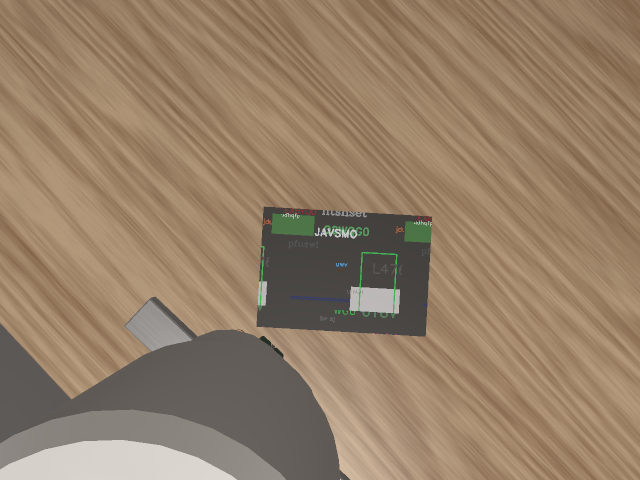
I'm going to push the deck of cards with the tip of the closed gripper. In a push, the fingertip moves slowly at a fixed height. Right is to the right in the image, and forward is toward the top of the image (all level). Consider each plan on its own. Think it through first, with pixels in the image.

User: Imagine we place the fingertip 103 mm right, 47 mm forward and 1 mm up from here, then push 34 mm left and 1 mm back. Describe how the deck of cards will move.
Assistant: Center of mass: (343, 270)
Path: (462, 264) to (398, 266)
Looking along the push, its line passes 1 mm right of the center of mass.
That leaves almost no lever to turn it.
Answer: It slides along with almost no turn.

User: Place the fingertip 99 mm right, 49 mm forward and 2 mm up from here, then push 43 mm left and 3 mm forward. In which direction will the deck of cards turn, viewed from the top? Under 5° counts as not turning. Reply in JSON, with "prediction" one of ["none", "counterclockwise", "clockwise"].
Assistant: Center of mass: (343, 270)
Path: (455, 260) to (373, 255)
Looking along the push, its line passes 9 mm right of the center of mass.
Pushing on the right turns it counterclockwise.
Answer: {"prediction": "counterclockwise"}

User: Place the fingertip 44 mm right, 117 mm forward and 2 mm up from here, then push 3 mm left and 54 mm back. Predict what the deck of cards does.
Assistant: Center of mass: (343, 270)
Path: (350, 131) to (344, 234)
Looking along the push, its line passes 1 mm right of the center of mass.
That leaves almost no lever to turn it.
Answer: It slides along with almost no turn.

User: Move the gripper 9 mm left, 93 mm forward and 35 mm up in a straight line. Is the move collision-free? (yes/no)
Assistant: Path of the gripper's tip: (265, 353) to (236, 164)
Height above the table: 4 mm to 39 mm
After 7 mm, a finger hits the deck of cards at (257, 326).
Answer: no

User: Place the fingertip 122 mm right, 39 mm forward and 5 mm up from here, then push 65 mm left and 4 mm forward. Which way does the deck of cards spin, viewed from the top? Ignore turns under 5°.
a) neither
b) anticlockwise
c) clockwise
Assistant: Center of mass: (343, 270)
Path: (501, 280) to (376, 273)
The line of the push goes through the center of mass.
That leaves almost no lever to turn it.
Answer: a
